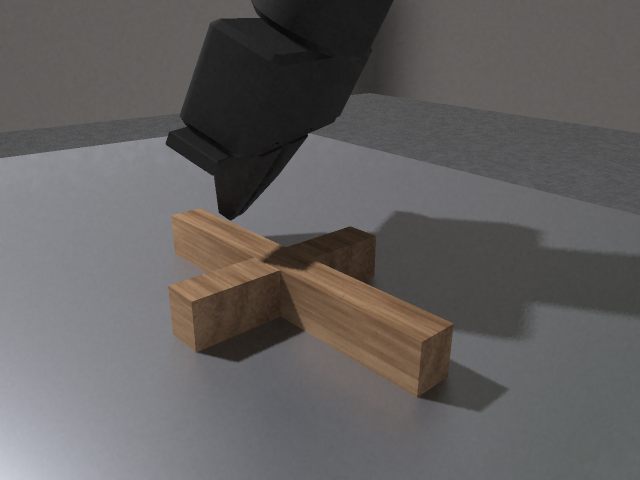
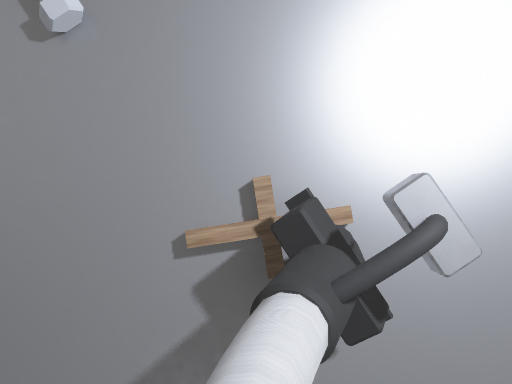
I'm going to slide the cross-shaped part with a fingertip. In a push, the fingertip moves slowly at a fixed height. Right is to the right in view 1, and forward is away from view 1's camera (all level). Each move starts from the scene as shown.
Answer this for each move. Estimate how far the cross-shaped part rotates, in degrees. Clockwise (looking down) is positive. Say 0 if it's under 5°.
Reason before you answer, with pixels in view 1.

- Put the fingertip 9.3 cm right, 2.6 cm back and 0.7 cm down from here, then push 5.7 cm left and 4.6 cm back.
Center of mass: (283, 280)
Path: (433, 249) to (301, 297)
Looking along the push, its line passes 1.1 cm left of the center of mass.
Pushing on the left turns it clockwise.
Answer: 10

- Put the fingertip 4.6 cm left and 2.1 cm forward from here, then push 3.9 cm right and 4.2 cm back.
Center of mass: (283, 280)
Path: (147, 199) to (207, 229)
Looking along the push, its line passes 0.2 cm left of the center of mass.
That leaves almost no lever to turn it.
Answer: 0

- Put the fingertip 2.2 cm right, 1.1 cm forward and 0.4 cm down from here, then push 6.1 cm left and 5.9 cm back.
Center of mass: (283, 280)
Path: (278, 213) to (117, 260)
Looking along the push, its line passes 5.8 cm right of the center of mass.
Pushing on the right turns it counterclockwise.
Answer: -40

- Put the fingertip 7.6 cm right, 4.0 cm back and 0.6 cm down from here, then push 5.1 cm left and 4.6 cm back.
Center of mass: (283, 280)
Path: (400, 259) to (268, 313)
Looking along the push, its line passes 1.4 cm left of the center of mass.
Pushing on the left turns it clockwise.
Answer: 25

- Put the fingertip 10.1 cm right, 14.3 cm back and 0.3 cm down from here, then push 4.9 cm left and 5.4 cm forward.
Center of mass: (283, 280)
Path: (558, 419) to (348, 311)
The line of the push goes through the center of mass.
That leaves almost no lever to turn it.
Answer: 0
